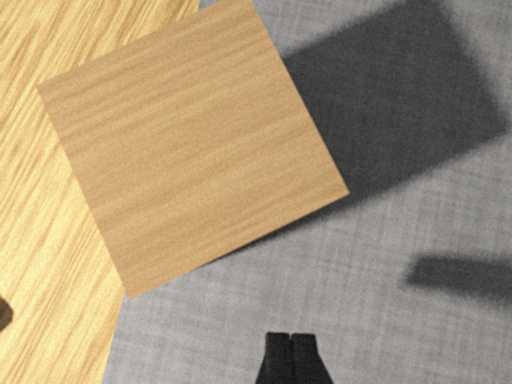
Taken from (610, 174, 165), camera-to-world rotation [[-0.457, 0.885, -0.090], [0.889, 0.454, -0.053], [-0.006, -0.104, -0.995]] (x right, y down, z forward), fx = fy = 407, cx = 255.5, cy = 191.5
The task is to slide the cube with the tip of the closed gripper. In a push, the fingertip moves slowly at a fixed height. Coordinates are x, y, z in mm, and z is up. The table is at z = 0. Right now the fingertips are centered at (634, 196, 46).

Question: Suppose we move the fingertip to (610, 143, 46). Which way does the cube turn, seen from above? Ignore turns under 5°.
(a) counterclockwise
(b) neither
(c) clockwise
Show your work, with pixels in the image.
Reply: The push goes from (289, 347) to (165, 186).
In the image, it goes mostly up.
The center of mass is at (205, 160). Projected to the push's height, it's at (198, 151).
The push's line passes left of the center of mass.
Pushing up, left of the center of mass, turns it clockwise.
Answer: c

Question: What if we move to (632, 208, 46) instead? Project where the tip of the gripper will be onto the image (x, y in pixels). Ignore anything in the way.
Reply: (331, 360)

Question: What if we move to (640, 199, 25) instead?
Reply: (286, 351)

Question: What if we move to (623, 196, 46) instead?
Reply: (306, 312)
